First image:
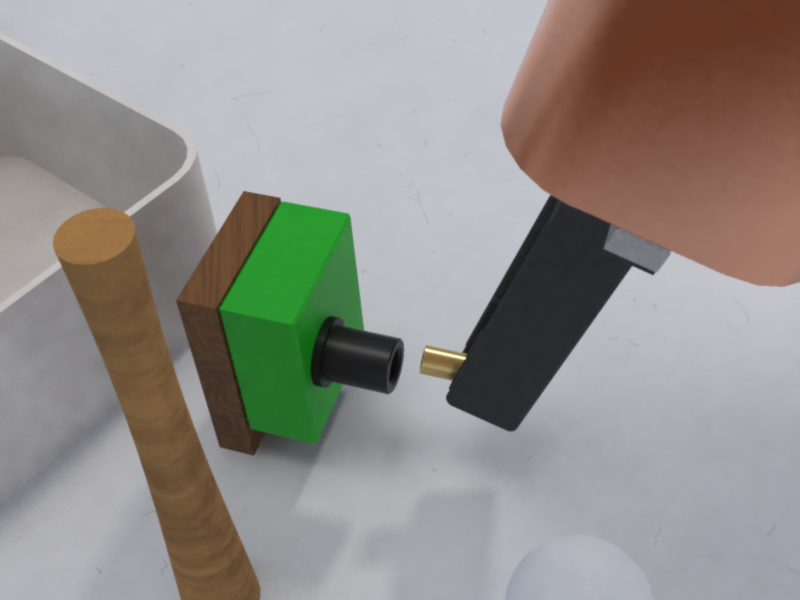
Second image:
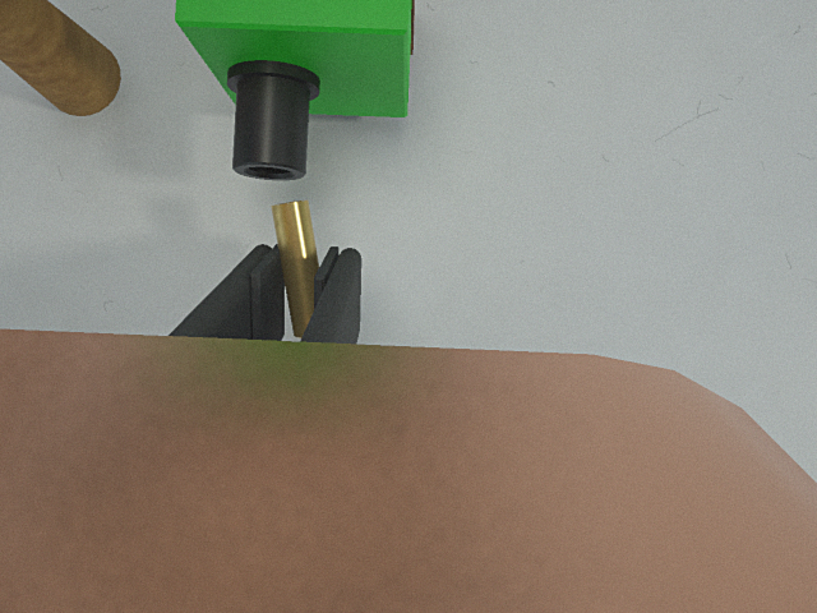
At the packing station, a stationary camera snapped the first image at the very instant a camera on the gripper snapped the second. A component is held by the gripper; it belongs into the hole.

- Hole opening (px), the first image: (395, 366)
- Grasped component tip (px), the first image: (422, 359)
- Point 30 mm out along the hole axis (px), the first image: (506, 390)
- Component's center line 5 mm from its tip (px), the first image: (440, 363)
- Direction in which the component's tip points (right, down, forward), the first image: [-0.97, -0.22, -0.05]
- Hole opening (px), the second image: (269, 173)
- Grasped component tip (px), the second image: (289, 202)
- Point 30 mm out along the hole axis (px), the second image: (261, 317)
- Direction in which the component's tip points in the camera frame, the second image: [-0.14, -0.97, -0.19]
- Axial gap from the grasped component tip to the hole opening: 6.0 mm
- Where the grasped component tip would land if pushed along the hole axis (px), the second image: (291, 174)
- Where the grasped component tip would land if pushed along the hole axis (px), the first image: (401, 354)
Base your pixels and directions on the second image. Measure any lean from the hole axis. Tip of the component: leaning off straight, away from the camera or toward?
Toward
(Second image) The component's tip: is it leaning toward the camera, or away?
toward
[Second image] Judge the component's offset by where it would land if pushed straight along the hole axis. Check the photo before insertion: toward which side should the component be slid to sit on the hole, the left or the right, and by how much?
The left, 4.5 mm
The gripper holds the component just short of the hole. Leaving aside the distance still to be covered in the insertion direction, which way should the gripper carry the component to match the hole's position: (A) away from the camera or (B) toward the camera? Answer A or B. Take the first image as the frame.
B
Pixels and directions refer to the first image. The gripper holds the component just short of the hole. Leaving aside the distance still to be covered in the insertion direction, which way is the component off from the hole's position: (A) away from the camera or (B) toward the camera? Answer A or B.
A
